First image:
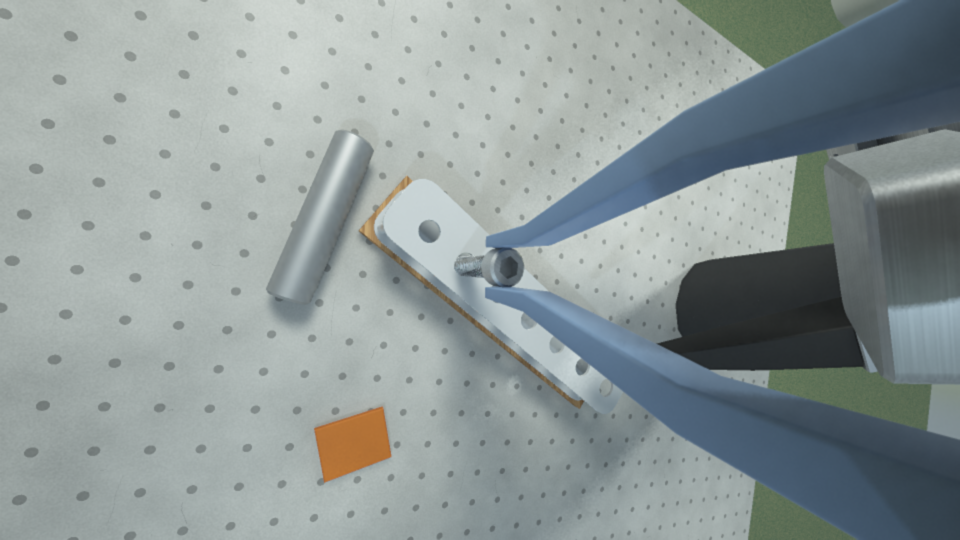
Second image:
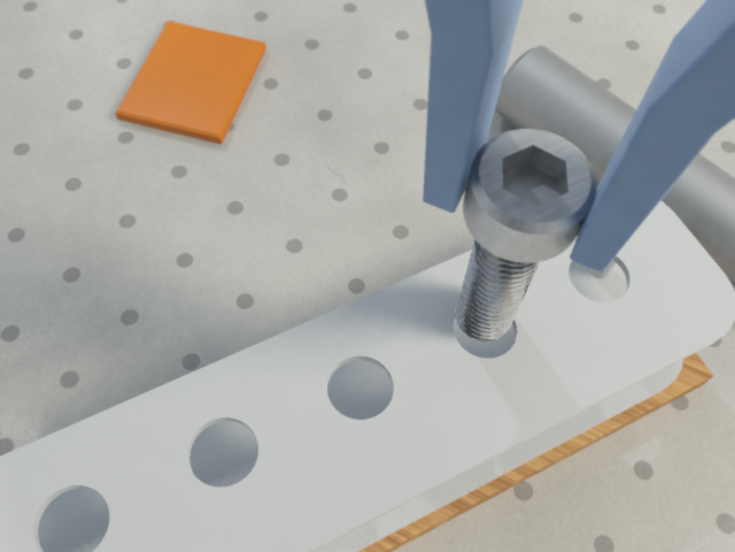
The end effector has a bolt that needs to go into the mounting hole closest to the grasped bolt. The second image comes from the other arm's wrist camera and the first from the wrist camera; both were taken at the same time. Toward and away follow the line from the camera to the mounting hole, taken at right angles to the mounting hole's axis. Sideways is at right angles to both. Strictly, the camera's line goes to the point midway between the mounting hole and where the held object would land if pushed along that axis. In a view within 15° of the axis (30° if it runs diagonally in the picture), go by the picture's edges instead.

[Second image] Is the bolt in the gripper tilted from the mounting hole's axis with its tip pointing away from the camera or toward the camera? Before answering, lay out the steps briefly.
Tip at (483, 316)
30 mm back along its center line: (516, 225)
If it were straight, that would be at (519, 220)
The difference has a component of 6.7 px toward the camera
At about 6.1 px/mm, that's 6.7 / 6.1 = 1.1 mm
Its tail end leans asin(1.1 / 30) = 2° that way, so its tip points away from the camera
So: Away

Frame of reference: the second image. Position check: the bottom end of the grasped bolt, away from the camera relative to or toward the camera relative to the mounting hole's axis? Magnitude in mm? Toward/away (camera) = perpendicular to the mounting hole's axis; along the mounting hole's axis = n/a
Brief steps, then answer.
The second image: tip at (483, 316), mounting hole at (485, 328)
The first image: tip at (462, 265), mounting hole at (466, 263)
Let g be the gap along the axis, d the offset away from the second image's camera, and s the offset to the right in the second image
s ≈ -1.1 mm
In the second image it looks 1.9 mm out along the axis: 0.45 g + 0.89 d + 0.01 s = 1.9
In the first image it looks -1.6 mm out along the axis: 0.4 g - 0.92 d - 0.03 s = -1.6
Solving: g = 0.4 mm, d = 1.9 mm
So: Away, 1.9 mm

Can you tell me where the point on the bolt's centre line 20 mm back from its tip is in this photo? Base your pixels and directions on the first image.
(482, 266)

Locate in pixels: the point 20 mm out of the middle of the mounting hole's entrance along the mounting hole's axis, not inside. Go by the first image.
(484, 263)

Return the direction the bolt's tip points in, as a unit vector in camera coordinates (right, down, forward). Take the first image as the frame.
[-0.46, -0.03, 0.89]

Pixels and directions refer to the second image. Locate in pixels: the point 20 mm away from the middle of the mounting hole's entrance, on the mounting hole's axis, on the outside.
(508, 271)

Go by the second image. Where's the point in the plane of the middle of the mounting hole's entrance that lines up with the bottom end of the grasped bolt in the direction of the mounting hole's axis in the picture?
(483, 316)

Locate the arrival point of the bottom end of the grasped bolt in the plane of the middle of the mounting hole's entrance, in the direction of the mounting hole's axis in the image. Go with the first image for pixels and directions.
(462, 265)
